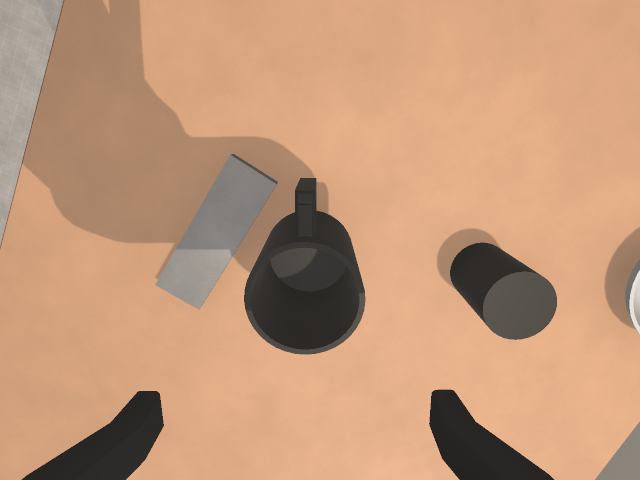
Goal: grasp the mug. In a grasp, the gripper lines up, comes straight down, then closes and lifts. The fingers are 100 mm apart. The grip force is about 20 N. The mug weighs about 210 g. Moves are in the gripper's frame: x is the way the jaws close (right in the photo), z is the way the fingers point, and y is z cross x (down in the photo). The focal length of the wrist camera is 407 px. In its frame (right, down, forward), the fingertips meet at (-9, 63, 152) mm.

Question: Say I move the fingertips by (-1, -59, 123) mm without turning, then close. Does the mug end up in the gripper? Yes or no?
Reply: Yes

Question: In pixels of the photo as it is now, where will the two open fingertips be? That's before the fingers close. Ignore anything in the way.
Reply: (224, 199) and (383, 198)
